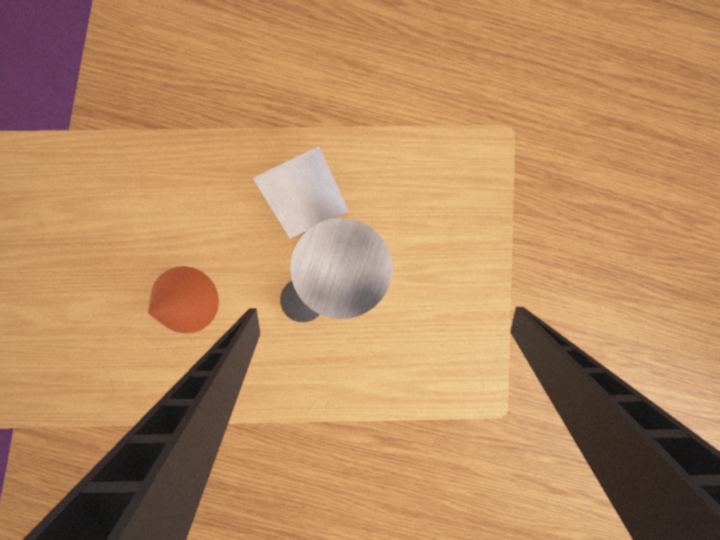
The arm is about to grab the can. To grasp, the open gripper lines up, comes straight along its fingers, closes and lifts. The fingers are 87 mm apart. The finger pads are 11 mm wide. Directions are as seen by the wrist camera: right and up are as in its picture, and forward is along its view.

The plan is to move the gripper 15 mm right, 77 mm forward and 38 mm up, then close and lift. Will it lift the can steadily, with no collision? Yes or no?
No

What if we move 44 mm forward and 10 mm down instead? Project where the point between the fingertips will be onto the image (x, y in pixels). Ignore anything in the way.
(379, 327)

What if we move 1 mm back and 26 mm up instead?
(386, 244)
